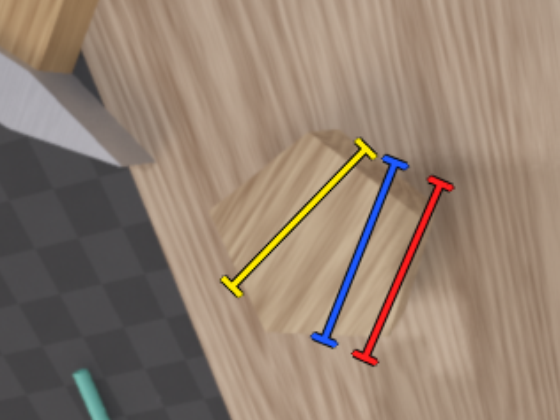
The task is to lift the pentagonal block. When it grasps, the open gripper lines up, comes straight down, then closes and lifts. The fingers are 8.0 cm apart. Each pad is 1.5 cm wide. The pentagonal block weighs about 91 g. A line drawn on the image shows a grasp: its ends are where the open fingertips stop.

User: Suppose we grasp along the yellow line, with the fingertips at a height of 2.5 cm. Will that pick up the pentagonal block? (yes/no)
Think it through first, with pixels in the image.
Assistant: Open fingertips: (231, 286) and (365, 148)
Way in: clear.
The fingers overlap it by 1.2 cm from their tips.
Width at the pads: 6.6 cm
Once gripped, the pads press on it about 20° from head-on.
Weight: about 91 g
Center of mass: (333, 240), 1.4 cm horizontally from the middle of where it's gripped
The pads can hold that.
Answer: yes
